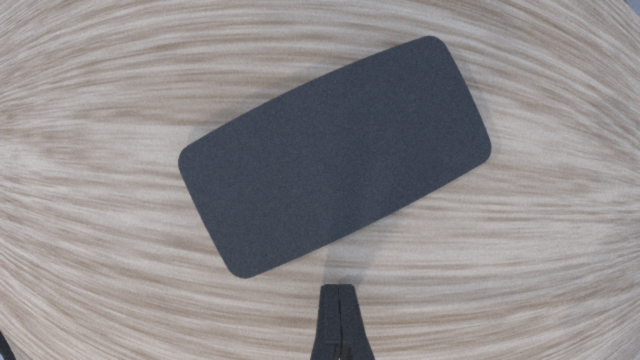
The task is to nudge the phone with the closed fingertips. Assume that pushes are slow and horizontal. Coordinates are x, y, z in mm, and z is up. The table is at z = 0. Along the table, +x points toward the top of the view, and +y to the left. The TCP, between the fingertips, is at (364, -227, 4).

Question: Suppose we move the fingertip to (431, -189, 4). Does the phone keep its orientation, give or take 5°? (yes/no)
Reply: no

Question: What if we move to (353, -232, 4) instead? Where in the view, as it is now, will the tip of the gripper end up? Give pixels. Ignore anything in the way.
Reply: (347, 315)

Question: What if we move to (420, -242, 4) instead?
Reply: (371, 177)
